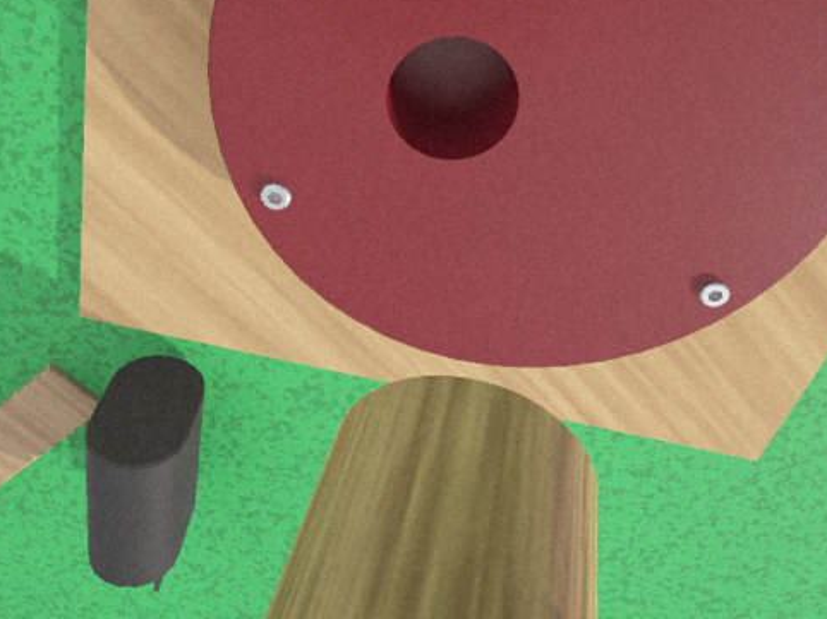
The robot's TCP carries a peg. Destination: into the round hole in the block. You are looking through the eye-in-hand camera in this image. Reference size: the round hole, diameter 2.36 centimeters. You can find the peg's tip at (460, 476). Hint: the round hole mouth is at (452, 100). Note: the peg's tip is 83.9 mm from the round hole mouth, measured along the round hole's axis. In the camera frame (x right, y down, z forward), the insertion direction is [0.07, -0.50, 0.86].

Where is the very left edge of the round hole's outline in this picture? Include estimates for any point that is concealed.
(386, 103)

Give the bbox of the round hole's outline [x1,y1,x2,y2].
[386, 36, 519, 159]

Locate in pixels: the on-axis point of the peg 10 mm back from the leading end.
(440, 580)

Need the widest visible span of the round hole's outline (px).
133 px

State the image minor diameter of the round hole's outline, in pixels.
123 px

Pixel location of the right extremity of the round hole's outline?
(519, 98)

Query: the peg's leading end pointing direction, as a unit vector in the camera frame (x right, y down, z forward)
[0.24, -0.49, 0.84]

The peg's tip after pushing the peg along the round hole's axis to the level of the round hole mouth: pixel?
(452, 100)

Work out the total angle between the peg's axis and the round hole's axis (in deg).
10°
